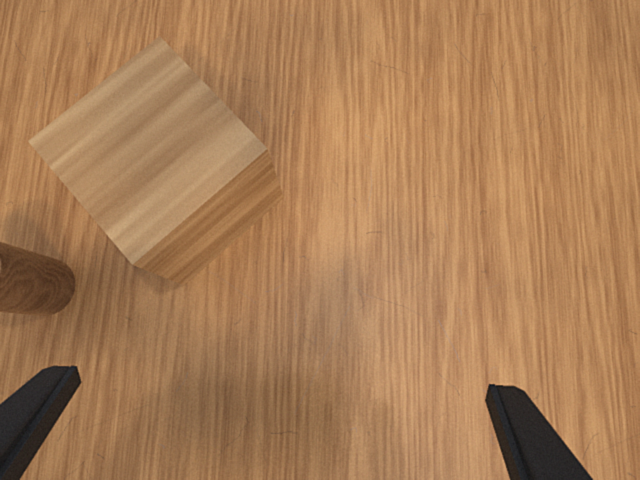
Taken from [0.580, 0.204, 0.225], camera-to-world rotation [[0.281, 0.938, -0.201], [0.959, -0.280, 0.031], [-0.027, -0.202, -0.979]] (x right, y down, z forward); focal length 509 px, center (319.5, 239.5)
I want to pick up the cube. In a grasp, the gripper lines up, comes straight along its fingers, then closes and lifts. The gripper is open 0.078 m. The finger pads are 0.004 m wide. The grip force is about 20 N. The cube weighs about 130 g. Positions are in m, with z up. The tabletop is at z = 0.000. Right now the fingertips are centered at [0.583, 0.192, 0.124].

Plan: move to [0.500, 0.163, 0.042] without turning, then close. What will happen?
A finger hits the cube on the way in.
